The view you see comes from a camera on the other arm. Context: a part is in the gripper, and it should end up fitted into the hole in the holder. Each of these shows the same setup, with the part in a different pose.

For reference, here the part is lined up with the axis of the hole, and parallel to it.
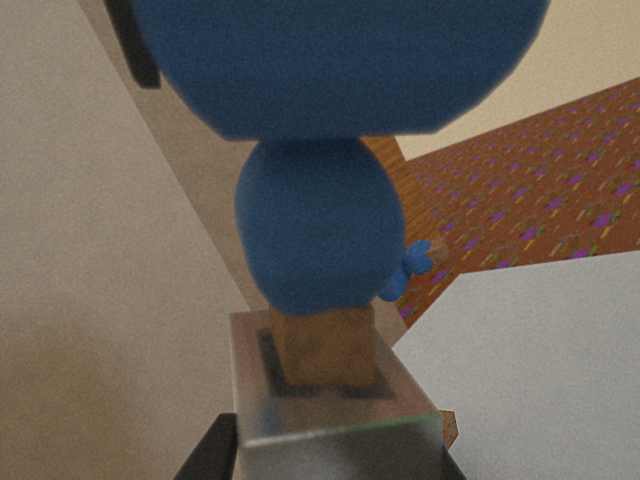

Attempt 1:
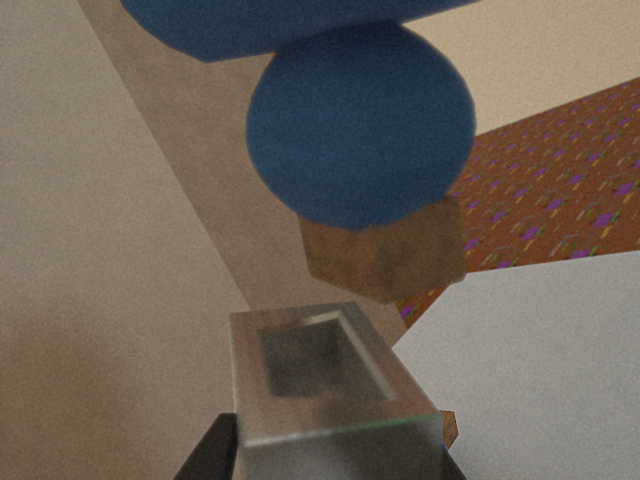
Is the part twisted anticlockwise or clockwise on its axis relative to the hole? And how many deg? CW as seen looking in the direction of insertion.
Anticlockwise, 21.2°

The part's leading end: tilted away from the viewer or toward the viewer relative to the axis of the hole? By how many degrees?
Away, 2.2°

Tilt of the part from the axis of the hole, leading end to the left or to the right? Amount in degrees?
Right, 9.5°

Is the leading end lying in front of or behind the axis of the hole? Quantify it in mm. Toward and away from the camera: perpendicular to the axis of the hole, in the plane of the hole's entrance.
In front, 1 mm

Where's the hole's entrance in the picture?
(314, 353)
